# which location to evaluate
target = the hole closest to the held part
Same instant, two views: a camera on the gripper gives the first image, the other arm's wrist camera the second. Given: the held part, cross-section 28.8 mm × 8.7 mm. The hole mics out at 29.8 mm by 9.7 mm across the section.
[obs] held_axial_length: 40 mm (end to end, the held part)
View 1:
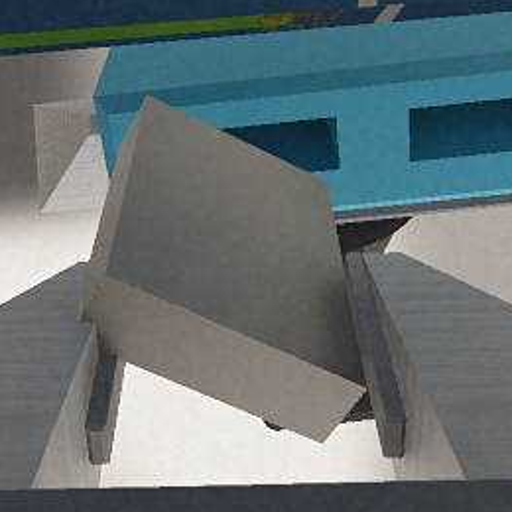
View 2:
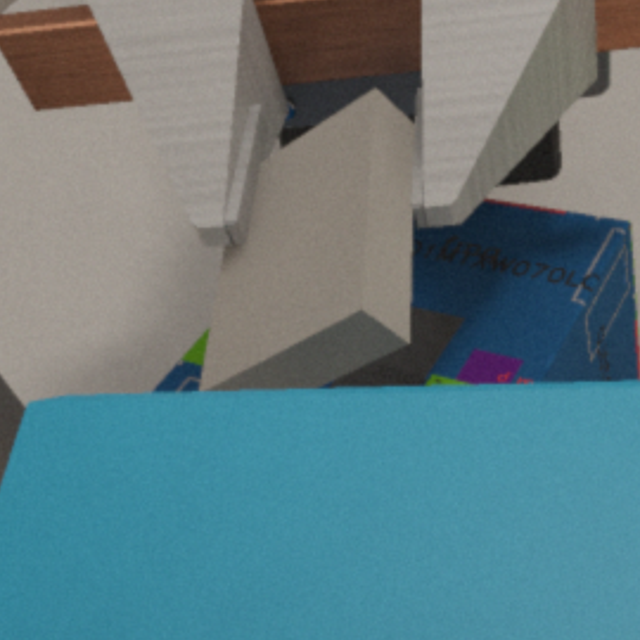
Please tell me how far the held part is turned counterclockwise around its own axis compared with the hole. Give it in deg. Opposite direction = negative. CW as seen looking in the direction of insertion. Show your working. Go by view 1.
Across its leading end, its midline runs from [133, 119] to [311, 203]
Matched to the hole, that would run from [125, 172] to [325, 152]
So it's rolled about 35° clockwise
Answer: -35

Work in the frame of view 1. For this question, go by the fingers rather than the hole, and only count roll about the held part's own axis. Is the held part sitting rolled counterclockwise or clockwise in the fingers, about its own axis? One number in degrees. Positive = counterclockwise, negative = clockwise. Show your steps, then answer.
Across its leading end, its midline runs from [133, 119] to [311, 203]
Square in the fingers, that would run from [124, 164] to [325, 160]
So it's rolled about 30° clockwise
Answer: -30

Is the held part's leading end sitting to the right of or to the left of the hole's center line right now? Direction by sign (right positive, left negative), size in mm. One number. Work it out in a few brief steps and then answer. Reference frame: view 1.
Leading end at [224, 162], hole at [247, 152]
Gap along the axis ≈ 16.6 mm
Pushed straight in, it lands at [224, 113]
Its miss has a component of 22.1 px left
Scale that way ≈ 6.14 px/mm
Offset = 22.1 / 6.14 = 3.6 mm
Answer: -3.6

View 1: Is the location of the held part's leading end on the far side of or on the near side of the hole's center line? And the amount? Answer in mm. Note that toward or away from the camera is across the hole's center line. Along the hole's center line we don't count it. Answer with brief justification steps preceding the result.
View 1: leading end at [224, 162], hole at [247, 152]
View 2: leading end at [300, 369], hole at [299, 451]
Let g be the gap along the axis, d the offset away from view 1's camera, and s the offset to the right in view 1
s ≈ -3.6 mm
In view 1 it looks 1.2 mm out along the axis: 0.46 g + 0.88 d + 0.03 s = 1.2
In view 2 it looks 10.2 mm out along the axis: 0.86 g + 0.49 d + 0.16 s = 10.2
Solving: g = 16.6 mm, d = -7.2 mm
Answer: 7.2 mm to the near side

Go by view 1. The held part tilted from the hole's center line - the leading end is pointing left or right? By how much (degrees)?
1° right

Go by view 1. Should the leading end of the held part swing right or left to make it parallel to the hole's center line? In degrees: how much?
1° left

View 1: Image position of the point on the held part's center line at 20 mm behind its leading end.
[222, 244]

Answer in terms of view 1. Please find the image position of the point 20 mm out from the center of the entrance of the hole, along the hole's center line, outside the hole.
[251, 218]

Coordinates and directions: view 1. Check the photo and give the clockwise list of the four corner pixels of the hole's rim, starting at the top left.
[153, 136], [336, 116], [340, 169], [162, 187]

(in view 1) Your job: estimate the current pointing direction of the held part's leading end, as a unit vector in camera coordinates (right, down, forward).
[0.02, -0.40, 0.92]

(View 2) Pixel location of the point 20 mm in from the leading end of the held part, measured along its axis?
[312, 251]

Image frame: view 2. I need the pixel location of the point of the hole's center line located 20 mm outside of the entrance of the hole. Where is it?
[317, 310]

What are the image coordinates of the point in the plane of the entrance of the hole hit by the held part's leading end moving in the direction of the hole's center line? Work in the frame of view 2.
[285, 485]

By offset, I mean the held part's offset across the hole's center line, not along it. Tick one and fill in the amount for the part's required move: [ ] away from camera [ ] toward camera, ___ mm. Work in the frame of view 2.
Toward camera, 8.0 mm

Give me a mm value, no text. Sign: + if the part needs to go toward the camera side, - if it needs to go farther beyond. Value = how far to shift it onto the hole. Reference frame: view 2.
8.0
